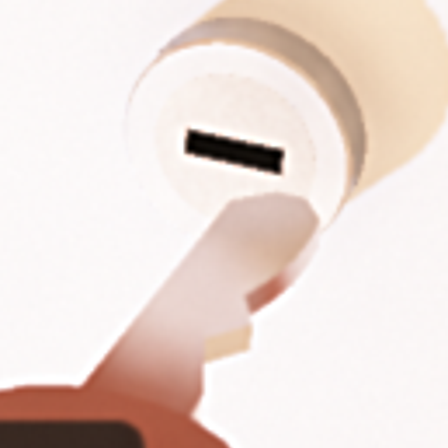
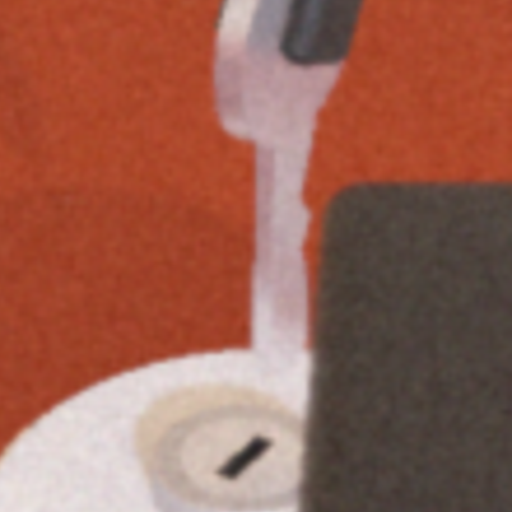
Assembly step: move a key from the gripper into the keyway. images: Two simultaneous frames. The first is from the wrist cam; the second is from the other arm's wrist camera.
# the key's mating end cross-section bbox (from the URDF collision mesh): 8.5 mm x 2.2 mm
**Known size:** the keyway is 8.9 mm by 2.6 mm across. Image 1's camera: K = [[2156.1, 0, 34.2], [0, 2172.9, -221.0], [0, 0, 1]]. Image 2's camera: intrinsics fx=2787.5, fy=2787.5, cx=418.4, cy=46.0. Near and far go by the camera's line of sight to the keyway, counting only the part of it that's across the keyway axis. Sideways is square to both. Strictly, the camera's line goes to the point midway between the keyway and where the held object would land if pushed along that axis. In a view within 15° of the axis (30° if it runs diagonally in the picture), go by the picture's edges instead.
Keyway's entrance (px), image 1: (233, 151)
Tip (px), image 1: (291, 206)
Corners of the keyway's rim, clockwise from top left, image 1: (185, 127), (284, 148), (282, 176), (184, 154)
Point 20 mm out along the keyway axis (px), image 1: (154, 266)
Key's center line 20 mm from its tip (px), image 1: (203, 324)
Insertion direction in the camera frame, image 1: [0.39, -0.30, 0.87]
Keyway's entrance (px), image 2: (245, 457)
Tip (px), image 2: (281, 374)
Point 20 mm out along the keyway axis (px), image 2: (255, 311)
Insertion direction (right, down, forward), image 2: [-0.09, 0.87, 0.49]
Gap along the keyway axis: 7.1 mm
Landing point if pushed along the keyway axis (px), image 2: (277, 425)
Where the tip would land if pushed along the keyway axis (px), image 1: (315, 166)
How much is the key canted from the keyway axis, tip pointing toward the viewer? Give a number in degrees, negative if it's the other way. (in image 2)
-1
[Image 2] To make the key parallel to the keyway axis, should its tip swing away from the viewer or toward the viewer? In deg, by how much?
1° toward
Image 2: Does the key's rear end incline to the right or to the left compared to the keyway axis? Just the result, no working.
Left
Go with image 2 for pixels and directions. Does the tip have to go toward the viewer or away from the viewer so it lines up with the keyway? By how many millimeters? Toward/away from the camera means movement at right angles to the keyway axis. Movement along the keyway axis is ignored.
6.4 mm toward
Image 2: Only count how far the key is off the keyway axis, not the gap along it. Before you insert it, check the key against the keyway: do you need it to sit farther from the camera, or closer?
Closer
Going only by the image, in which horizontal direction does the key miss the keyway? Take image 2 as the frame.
Rightward
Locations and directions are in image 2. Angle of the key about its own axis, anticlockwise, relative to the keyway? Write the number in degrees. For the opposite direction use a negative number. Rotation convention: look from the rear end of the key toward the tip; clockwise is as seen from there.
1
